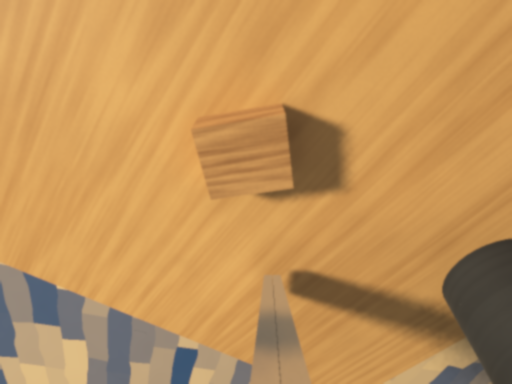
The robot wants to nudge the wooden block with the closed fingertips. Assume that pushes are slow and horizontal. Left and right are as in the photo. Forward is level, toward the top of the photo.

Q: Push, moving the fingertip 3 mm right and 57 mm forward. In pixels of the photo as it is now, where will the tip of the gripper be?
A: (284, 163)

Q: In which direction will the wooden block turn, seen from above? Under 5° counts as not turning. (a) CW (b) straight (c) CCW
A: c

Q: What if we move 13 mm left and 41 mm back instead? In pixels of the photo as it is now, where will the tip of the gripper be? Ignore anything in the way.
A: (243, 343)
